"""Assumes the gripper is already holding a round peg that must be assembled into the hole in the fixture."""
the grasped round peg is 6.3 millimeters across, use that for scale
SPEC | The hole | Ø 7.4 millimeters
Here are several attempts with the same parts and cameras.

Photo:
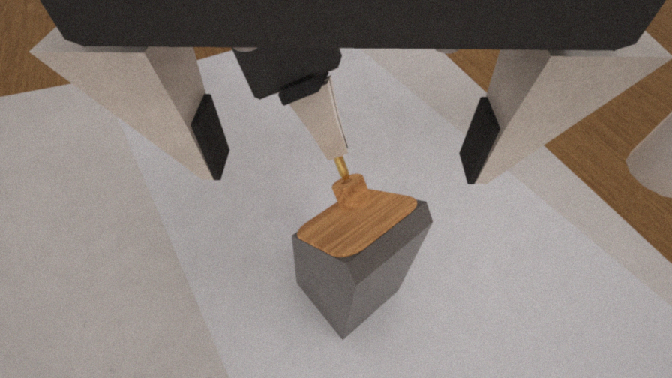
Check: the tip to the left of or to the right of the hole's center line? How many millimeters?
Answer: right, 0.2 mm

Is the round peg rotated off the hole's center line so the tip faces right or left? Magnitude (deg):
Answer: left, 0.8°

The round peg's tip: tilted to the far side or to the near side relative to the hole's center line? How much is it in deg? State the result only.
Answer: near side, 5.3°
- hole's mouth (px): (347, 181)
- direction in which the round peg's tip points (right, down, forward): [0.36, 0.90, 0.26]

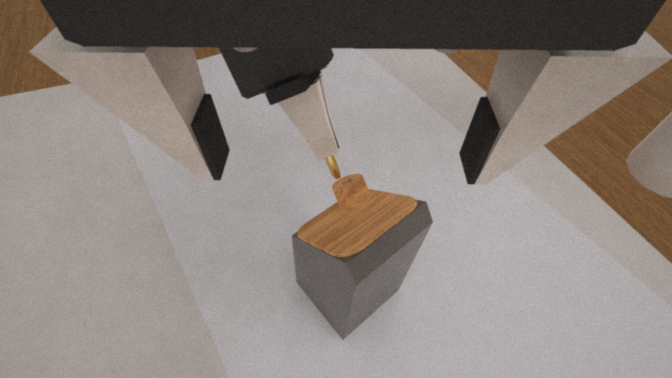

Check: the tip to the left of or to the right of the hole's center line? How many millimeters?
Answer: left, 4.8 mm

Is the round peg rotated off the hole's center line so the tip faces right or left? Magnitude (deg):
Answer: left, 0.5°

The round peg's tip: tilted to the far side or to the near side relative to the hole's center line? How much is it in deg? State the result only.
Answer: far side, 0.4°
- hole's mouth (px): (347, 181)
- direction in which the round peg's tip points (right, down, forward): [0.36, 0.86, 0.36]

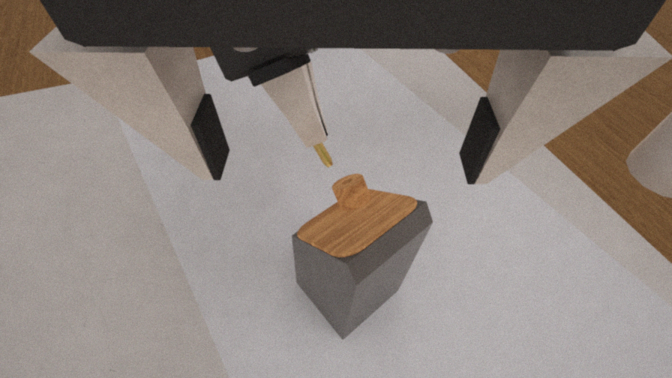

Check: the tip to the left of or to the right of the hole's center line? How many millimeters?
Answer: left, 6.2 mm

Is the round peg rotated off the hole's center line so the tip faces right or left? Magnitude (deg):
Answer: right, 7.8°

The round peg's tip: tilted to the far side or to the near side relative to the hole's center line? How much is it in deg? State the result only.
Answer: near side, 13.3°
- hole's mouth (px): (347, 181)
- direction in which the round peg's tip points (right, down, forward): [0.50, 0.86, 0.12]

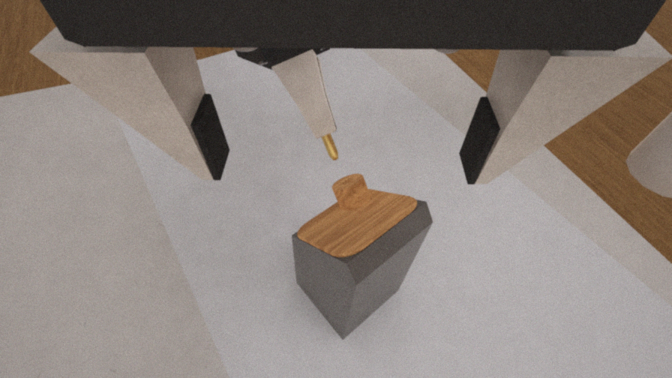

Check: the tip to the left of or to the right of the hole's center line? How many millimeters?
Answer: left, 1.5 mm

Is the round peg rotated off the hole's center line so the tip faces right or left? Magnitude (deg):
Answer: right, 0.1°

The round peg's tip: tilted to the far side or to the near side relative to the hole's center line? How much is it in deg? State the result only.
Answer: near side, 2.4°
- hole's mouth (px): (347, 181)
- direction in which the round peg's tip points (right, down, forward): [0.37, 0.88, 0.31]

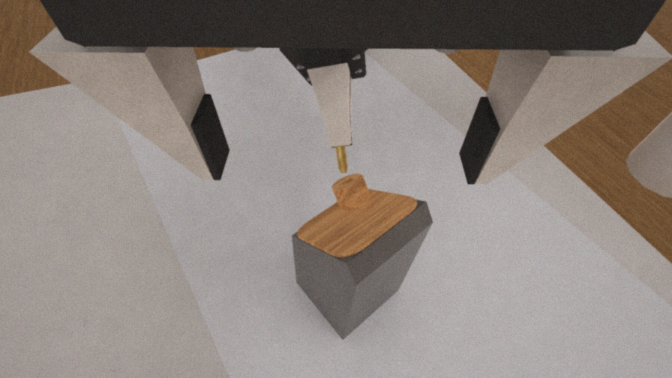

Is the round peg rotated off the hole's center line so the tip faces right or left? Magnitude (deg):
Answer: left, 14.3°

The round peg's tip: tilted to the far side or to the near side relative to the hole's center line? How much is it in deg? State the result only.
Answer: near side, 16.1°
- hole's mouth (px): (347, 181)
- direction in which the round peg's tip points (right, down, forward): [0.14, 0.99, 0.08]

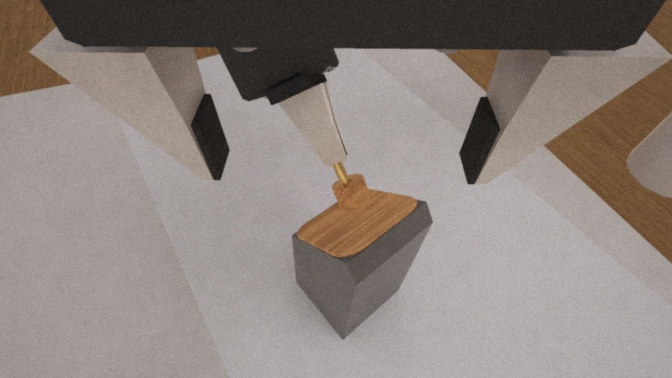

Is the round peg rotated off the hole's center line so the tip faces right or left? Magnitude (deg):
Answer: right, 2.0°

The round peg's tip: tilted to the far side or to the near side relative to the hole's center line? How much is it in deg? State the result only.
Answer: near side, 4.5°
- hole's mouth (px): (347, 181)
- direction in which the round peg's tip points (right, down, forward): [0.40, 0.87, 0.27]

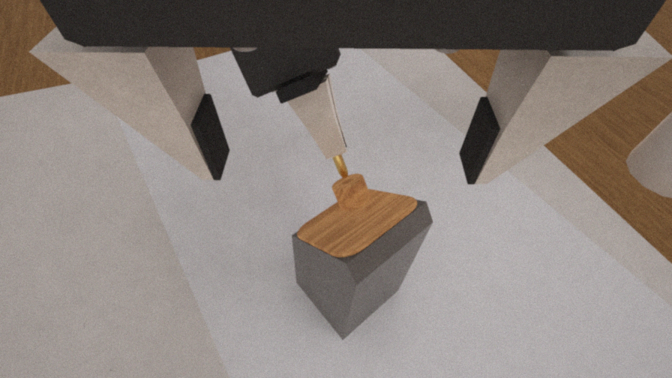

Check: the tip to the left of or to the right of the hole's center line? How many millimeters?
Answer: 0.0 mm

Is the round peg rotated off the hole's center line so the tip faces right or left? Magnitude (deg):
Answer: 0.0°

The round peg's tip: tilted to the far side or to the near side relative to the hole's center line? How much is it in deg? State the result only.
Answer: 0.0°
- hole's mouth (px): (347, 181)
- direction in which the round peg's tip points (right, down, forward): [0.36, 0.86, 0.35]

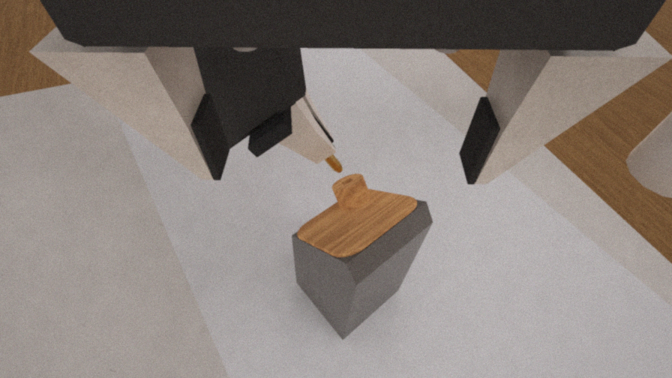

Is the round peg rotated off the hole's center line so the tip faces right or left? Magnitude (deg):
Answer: right, 15.3°

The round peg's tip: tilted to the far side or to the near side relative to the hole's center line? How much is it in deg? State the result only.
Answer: far side, 16.6°
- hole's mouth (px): (347, 181)
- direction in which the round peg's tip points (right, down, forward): [0.55, 0.61, 0.57]
